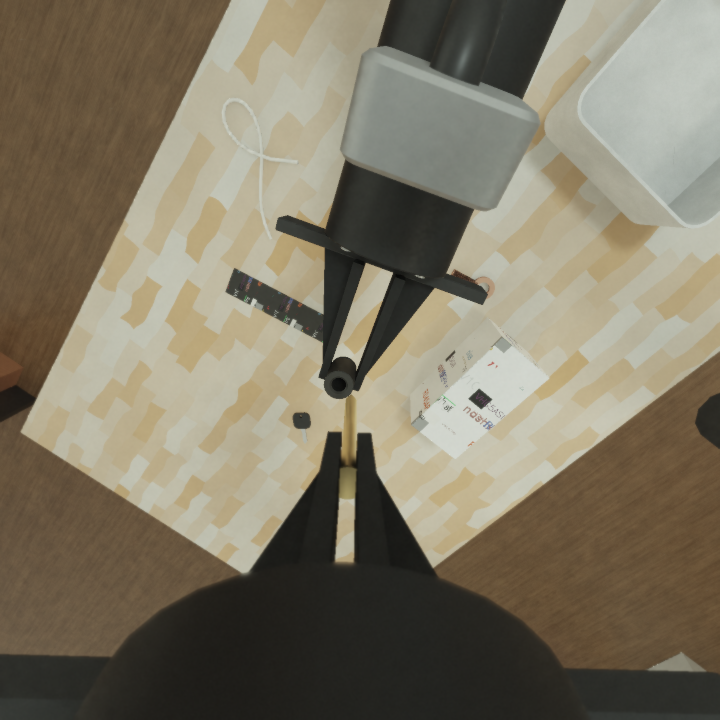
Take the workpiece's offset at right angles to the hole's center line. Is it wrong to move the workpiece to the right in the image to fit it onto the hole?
Yes

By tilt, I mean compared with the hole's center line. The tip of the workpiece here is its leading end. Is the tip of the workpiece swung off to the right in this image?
No.

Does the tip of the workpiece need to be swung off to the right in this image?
Yes.

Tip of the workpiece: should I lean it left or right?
Right.

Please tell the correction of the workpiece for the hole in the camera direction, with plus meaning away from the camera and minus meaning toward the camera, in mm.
+5 mm
